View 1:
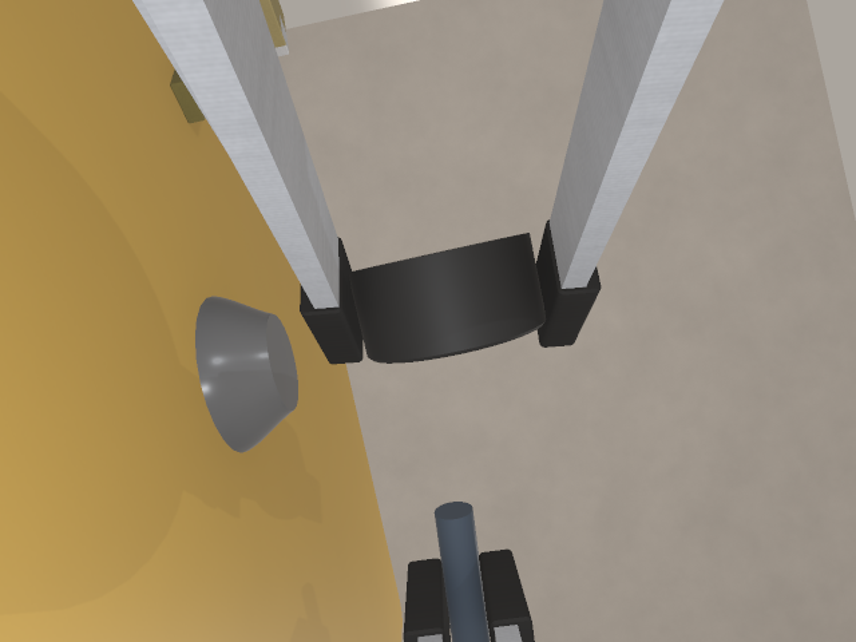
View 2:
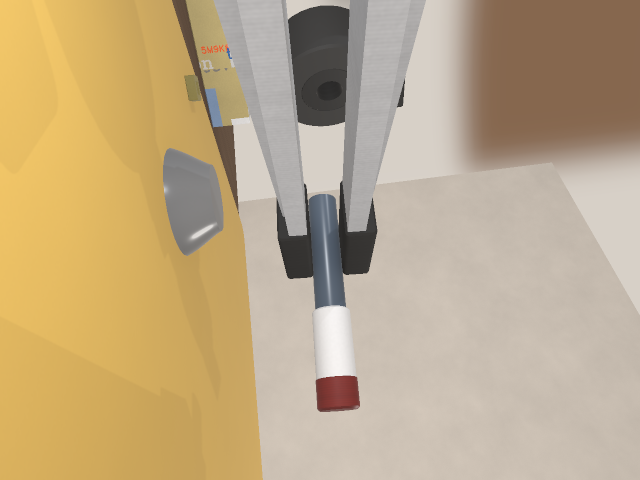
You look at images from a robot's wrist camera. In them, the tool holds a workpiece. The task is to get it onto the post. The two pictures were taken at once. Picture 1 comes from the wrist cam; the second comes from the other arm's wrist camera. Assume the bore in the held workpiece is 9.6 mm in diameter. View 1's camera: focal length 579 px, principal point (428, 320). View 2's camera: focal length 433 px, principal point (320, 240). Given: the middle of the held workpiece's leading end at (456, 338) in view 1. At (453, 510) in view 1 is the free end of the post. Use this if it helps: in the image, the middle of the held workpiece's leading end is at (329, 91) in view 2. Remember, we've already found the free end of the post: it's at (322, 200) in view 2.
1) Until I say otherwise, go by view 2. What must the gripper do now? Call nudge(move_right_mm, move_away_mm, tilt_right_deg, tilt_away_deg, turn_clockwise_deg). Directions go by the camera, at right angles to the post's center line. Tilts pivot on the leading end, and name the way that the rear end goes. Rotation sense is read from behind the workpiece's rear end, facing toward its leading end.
nudge(-6.1, 5.7, 5, 0, 0)
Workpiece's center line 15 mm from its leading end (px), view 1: (442, 272)
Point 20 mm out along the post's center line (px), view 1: (442, 430)
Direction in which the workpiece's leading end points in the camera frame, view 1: [0.21, 0.97, 0.12]
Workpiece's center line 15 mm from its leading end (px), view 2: (323, 61)
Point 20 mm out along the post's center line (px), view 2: (318, 152)
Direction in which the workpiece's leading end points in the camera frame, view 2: [0.15, 0.90, -0.42]
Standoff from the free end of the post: 42.4 mm
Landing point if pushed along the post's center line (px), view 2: (339, 190)
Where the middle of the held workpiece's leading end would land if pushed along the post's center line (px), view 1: (479, 518)
